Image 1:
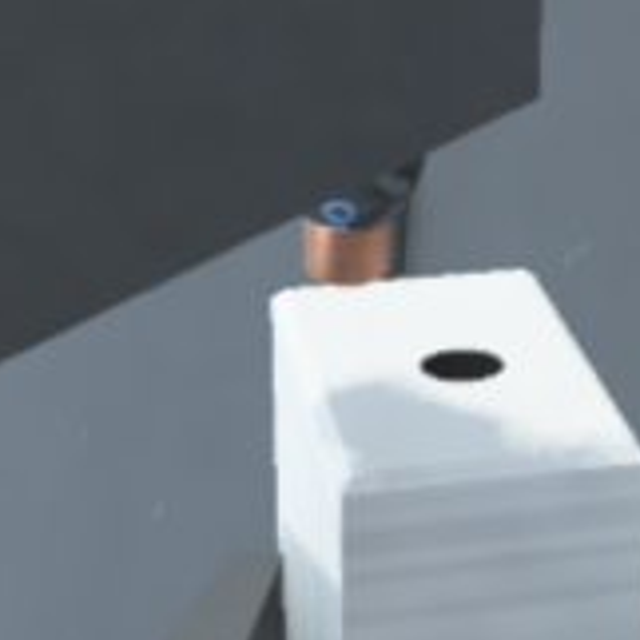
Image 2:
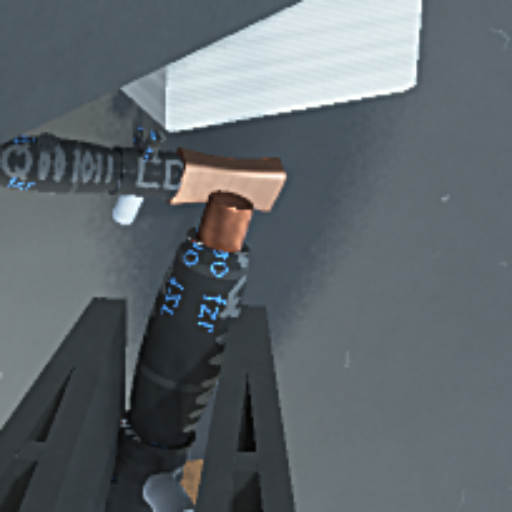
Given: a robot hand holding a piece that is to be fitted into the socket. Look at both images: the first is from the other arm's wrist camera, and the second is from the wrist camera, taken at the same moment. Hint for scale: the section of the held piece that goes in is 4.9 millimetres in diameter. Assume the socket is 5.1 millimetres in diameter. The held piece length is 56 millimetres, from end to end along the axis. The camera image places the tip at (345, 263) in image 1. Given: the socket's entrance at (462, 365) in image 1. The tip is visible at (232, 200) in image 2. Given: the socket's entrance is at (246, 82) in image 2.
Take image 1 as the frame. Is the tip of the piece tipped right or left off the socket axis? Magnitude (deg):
left, 4°
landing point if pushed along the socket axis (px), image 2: (234, 116)
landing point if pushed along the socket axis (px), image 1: (348, 414)
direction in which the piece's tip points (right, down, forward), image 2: [0.31, -0.93, -0.20]
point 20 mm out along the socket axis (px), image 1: (462, 51)

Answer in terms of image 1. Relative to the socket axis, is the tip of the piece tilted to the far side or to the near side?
far side
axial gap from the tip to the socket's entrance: 9.4 mm
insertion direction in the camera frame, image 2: [0.06, -0.94, -0.33]

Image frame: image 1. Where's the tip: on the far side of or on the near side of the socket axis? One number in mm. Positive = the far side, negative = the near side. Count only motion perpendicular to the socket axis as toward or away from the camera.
-6.6

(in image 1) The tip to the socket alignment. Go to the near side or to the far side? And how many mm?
far side, 6.6 mm
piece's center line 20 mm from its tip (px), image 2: (176, 370)
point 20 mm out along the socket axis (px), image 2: (240, 247)

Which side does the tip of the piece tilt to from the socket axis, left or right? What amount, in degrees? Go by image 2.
right, 15°

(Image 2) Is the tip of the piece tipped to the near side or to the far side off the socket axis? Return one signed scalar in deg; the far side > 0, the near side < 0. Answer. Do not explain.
6

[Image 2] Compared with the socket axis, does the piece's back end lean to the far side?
no
